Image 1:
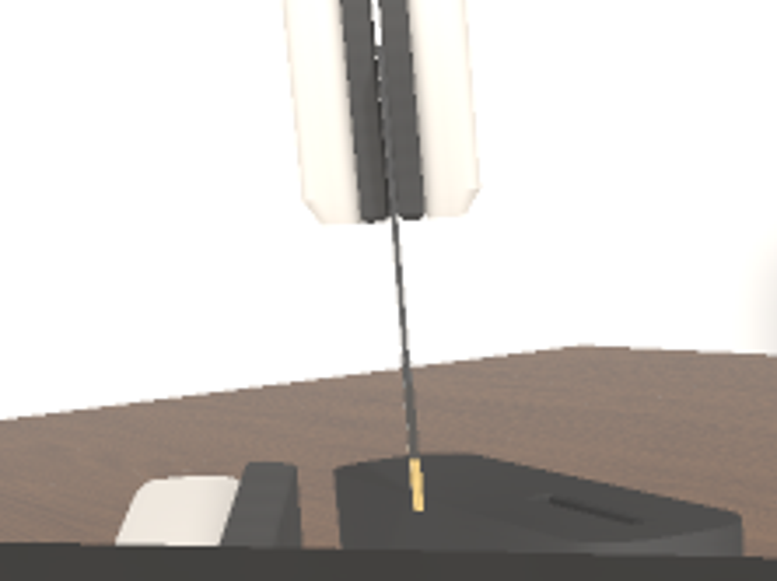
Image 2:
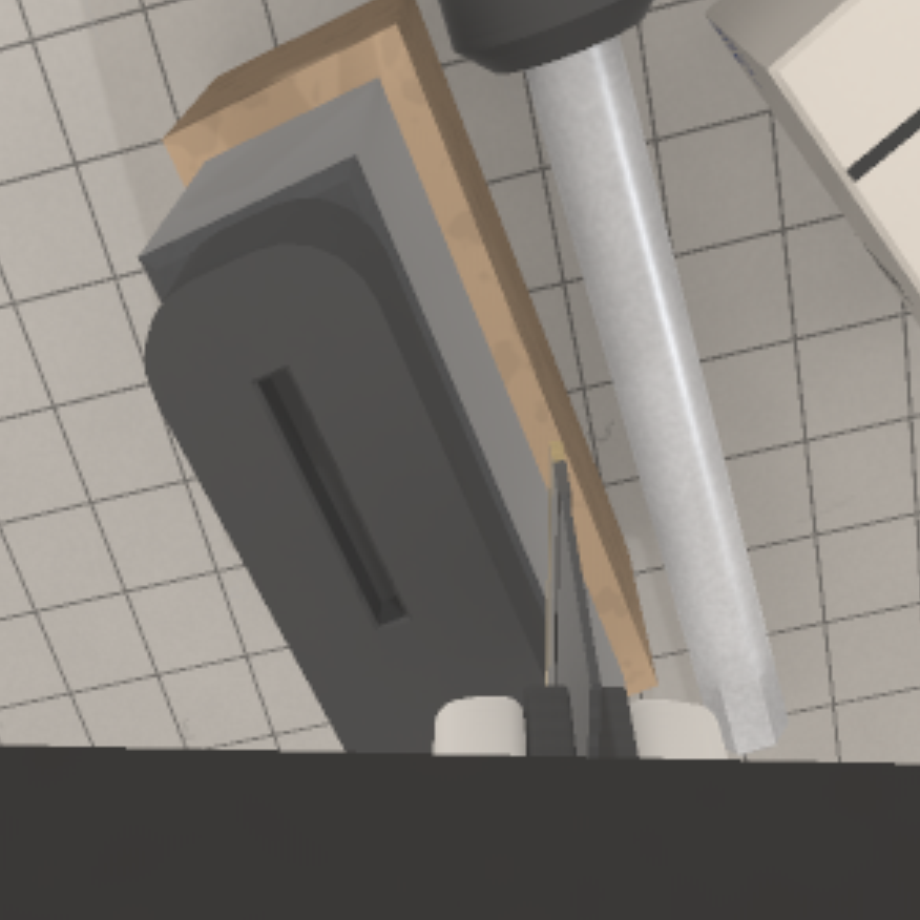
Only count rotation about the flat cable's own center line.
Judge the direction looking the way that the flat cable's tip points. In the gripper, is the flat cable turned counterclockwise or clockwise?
Counterclockwise
